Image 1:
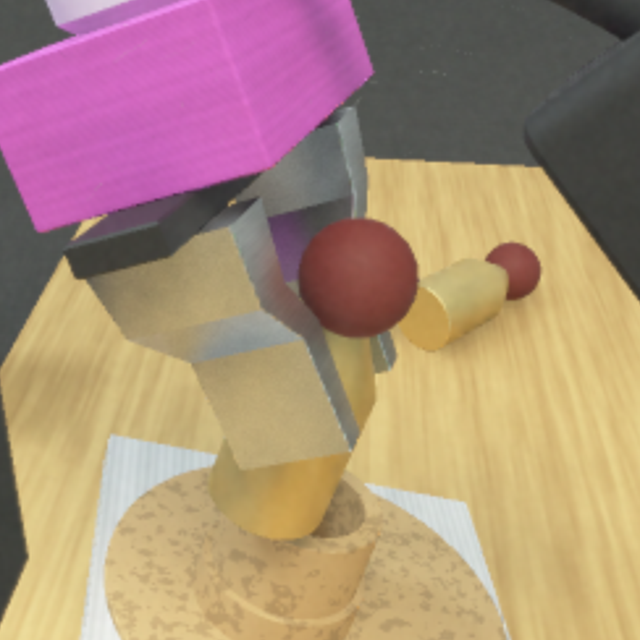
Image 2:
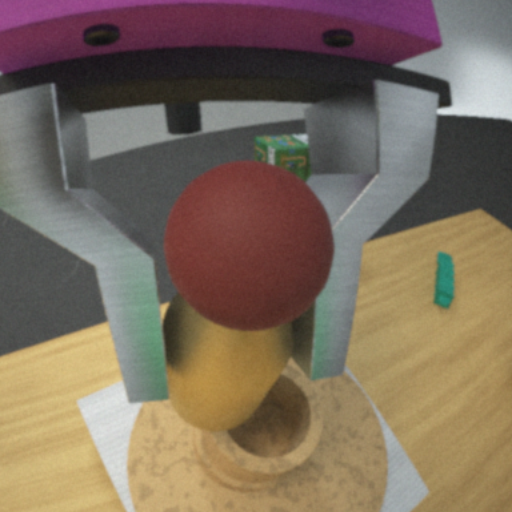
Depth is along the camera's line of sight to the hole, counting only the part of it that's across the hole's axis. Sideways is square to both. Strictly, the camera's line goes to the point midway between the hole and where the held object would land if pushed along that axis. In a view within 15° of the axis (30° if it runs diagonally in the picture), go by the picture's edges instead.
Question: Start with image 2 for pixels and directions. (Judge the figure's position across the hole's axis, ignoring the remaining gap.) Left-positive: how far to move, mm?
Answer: -17.4 mm
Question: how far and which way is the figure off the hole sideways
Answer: 17.4 mm left
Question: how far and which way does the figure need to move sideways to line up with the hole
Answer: 17.4 mm right
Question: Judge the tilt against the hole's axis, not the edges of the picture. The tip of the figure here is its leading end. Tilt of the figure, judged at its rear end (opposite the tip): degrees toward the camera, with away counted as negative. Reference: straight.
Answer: 4°
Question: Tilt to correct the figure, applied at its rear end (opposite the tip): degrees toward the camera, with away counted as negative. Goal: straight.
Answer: -4°
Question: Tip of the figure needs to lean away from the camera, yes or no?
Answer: No
